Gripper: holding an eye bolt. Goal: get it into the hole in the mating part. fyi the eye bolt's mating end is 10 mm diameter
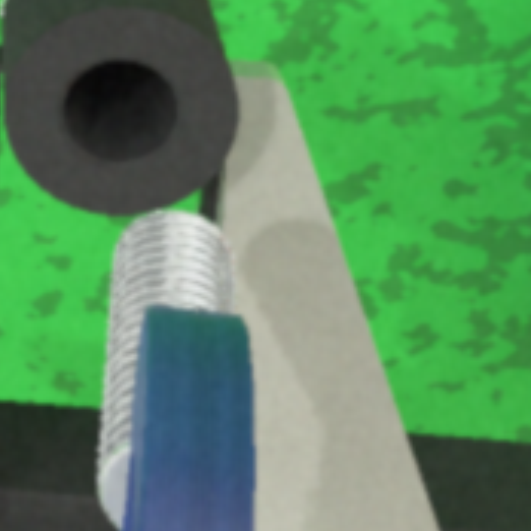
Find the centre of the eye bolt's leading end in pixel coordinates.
[173, 257]
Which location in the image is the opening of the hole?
[120, 114]
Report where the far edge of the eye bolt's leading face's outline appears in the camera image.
[182, 305]
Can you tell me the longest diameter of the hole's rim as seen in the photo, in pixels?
115 px
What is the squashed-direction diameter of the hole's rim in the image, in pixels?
102 px
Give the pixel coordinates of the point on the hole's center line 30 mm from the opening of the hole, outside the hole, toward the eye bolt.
[147, 276]
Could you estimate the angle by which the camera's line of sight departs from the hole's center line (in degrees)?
26°
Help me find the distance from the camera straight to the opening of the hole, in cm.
17.9 cm
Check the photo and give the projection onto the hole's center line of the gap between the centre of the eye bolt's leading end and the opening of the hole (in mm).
26.3 mm
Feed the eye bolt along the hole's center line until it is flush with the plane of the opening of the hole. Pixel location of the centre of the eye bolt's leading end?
[146, 117]
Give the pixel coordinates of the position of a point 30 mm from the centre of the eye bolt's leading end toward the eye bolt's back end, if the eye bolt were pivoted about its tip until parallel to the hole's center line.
[218, 485]
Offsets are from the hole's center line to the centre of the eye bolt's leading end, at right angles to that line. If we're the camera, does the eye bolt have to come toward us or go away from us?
toward us
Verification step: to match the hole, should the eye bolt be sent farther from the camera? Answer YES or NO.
NO
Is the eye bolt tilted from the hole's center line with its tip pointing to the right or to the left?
right
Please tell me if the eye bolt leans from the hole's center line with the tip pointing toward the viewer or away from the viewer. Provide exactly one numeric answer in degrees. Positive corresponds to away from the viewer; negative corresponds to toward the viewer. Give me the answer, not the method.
-1
